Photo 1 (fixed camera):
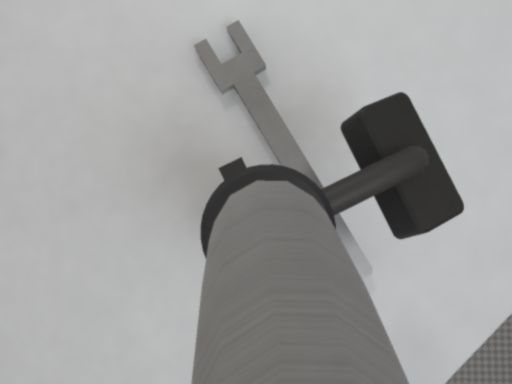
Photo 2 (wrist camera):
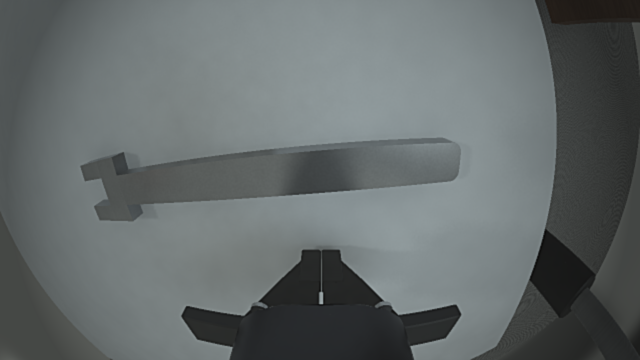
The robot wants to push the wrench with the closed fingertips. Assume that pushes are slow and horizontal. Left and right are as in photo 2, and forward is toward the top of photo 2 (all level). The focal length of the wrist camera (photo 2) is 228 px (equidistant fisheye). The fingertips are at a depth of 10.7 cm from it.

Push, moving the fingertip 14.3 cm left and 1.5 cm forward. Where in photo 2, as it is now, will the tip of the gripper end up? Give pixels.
[103, 213]

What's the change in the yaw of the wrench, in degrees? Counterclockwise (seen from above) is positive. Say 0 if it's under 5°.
0

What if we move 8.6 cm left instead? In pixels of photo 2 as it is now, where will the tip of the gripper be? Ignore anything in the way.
[168, 244]
